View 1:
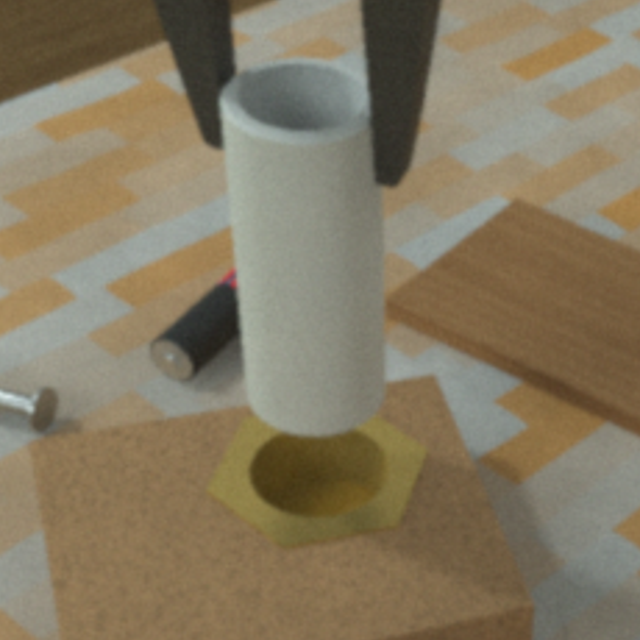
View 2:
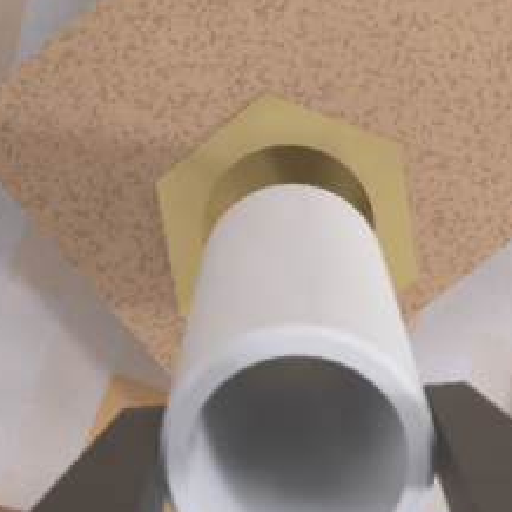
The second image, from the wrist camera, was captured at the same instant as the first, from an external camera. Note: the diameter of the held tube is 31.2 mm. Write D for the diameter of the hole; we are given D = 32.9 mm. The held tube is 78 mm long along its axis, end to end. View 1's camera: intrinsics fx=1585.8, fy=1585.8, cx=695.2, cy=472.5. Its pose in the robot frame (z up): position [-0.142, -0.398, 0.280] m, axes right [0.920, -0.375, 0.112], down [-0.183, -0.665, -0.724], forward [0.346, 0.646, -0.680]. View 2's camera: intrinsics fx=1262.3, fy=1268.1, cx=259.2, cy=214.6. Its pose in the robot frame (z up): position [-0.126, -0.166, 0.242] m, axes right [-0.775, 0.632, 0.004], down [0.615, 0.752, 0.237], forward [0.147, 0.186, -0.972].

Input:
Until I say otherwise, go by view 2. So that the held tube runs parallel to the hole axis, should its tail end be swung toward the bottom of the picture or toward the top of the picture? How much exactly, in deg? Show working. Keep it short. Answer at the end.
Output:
Tip at (292, 273)
50 mm back along its center line: (295, 374)
If it were straight, that would be at (303, 380)
The difference has a component of 5.6 px toward the top of the picture
At about 7.13 px/mm, that's 5.6 / 7.13 = 0.8 mm
Its tail end leans asin(0.8 / 50) = 1° that way, so its tip points toward the bottom of the picture
Answer: Down, 1 degree
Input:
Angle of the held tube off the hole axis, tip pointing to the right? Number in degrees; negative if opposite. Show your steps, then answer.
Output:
Tip at (292, 273)
50 mm back along its center line: (295, 374)
If it were straight, that would be at (303, 380)
The difference has a component of 7.9 px to the left
At about 7.54 px/mm, that's 7.9 / 7.54 = 1.0 mm
Its tail end leans asin(1.0 / 50) = 1° that way, so its tip points to the right
Answer: 1
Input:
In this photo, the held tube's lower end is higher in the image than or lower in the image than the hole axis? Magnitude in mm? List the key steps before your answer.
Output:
Tip at (292, 273), hole at (288, 230)
Gap along the axis ≈ 24.1 mm
Pushed straight in, it lands at (288, 237)
Its miss has a component of 7.2 px toward the bottom of the picture
Scale that way ≈ 5.13 px/mm
Offset = 7.2 / 5.13 = 1.4 mm
Answer: Lower, 1.4 mm
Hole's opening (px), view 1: (319, 469)
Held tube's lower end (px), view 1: (316, 389)
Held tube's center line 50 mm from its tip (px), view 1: (307, 212)
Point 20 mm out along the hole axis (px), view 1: (315, 406)
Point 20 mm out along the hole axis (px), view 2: (291, 259)
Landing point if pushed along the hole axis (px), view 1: (322, 465)
